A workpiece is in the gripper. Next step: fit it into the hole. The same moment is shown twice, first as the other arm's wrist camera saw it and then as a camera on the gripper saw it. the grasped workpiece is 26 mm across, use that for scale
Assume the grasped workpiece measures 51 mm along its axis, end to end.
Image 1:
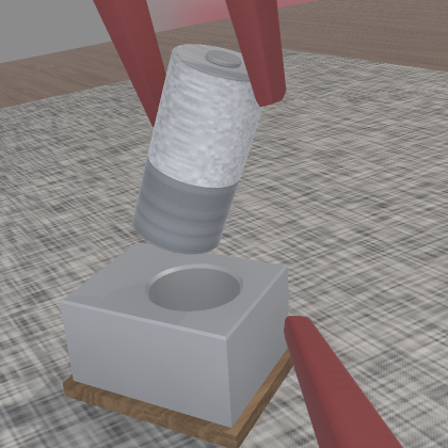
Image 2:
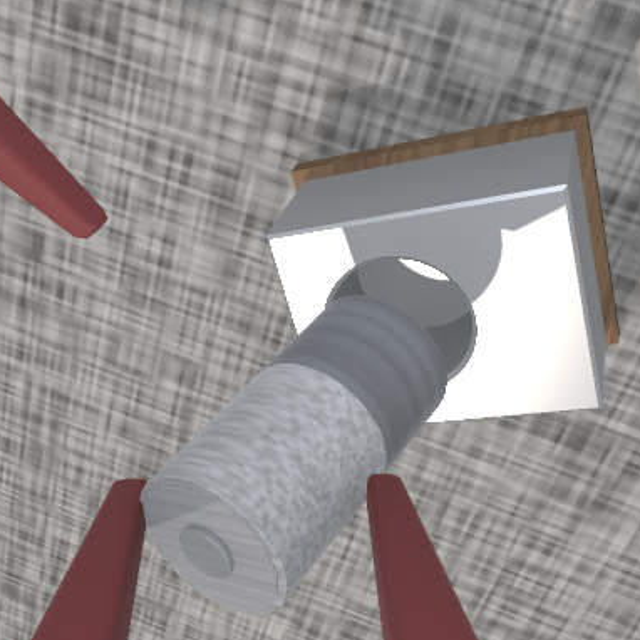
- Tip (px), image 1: (176, 229)
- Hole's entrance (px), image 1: (193, 286)
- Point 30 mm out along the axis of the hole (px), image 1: (186, 194)
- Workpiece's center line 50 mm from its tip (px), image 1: (222, 61)
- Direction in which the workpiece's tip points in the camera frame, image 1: [-0.19, 0.82, 0.54]
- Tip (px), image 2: (379, 358)
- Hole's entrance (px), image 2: (398, 327)
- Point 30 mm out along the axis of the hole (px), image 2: (366, 411)
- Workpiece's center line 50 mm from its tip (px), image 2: (209, 549)
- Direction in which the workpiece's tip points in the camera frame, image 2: [0.55, -0.56, 0.62]
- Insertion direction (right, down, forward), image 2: [0.28, -0.52, 0.81]
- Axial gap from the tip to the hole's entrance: 2.07 cm
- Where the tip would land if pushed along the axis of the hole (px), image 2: (401, 304)
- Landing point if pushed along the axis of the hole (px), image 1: (181, 292)
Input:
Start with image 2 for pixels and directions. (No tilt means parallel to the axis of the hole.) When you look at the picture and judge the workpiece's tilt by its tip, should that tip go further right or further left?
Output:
The tip should go further left.
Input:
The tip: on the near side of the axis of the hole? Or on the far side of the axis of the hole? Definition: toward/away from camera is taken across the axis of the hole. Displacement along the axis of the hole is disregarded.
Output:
Near side
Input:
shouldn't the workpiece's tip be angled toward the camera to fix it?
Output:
no
